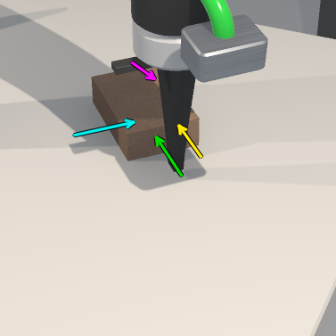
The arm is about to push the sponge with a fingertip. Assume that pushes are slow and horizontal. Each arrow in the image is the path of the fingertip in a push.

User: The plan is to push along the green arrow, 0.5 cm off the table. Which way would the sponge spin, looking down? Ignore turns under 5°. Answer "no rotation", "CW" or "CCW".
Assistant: no rotation
